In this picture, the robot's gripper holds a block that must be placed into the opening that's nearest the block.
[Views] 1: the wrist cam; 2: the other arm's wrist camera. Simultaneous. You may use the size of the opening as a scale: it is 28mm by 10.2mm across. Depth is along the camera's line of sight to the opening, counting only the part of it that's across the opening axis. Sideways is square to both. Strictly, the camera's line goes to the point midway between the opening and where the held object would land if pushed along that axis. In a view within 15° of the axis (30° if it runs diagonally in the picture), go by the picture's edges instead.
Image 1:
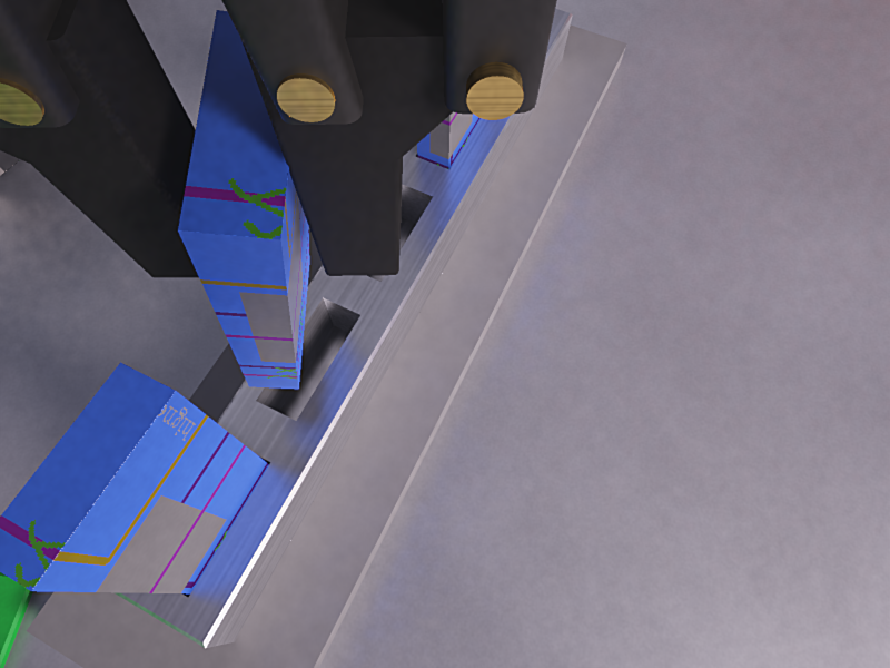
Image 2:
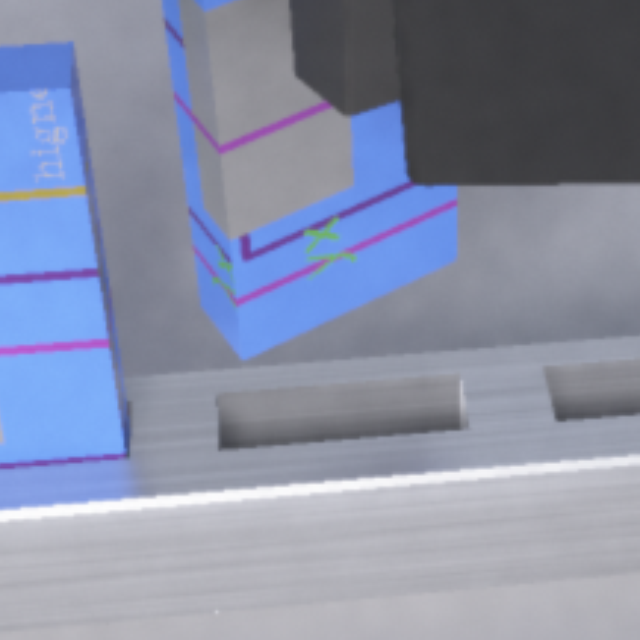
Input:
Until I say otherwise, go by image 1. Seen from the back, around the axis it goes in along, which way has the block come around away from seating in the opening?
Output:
Counterclockwise
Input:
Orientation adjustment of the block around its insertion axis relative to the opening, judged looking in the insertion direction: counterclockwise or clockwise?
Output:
clockwise
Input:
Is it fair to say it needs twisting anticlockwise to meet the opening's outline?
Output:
No
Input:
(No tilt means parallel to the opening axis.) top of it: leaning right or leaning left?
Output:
right
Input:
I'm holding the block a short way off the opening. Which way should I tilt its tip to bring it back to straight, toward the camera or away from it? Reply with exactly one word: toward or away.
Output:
toward
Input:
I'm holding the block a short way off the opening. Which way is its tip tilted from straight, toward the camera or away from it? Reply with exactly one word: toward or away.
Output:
away
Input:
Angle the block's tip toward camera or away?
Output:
toward
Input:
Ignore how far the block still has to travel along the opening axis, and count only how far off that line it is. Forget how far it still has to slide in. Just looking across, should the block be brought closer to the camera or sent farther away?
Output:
closer
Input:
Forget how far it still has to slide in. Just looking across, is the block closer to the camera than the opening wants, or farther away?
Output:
farther away
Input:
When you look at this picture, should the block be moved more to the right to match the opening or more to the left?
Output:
right
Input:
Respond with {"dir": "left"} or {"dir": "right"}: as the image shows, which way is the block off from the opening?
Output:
{"dir": "left"}
